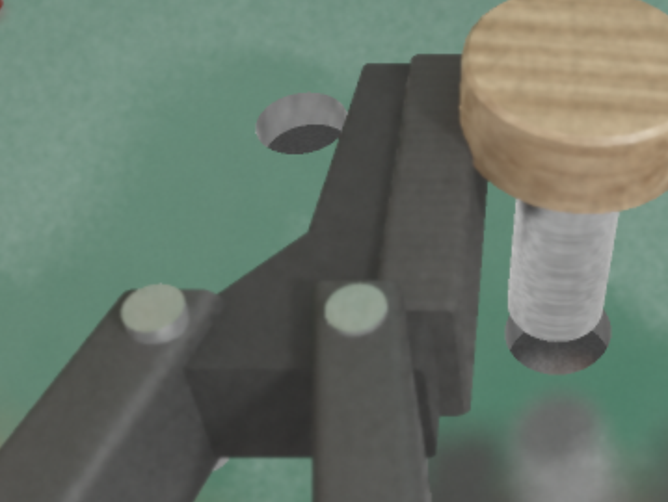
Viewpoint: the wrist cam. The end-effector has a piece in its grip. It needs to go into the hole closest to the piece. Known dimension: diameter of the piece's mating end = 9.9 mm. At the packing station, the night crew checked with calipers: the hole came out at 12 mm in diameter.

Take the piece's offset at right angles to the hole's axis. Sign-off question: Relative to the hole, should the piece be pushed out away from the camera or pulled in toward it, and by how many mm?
Out away from the camera, 5.4 mm

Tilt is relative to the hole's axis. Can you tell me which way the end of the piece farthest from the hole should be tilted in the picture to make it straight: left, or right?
Left

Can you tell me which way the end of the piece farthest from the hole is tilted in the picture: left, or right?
Right
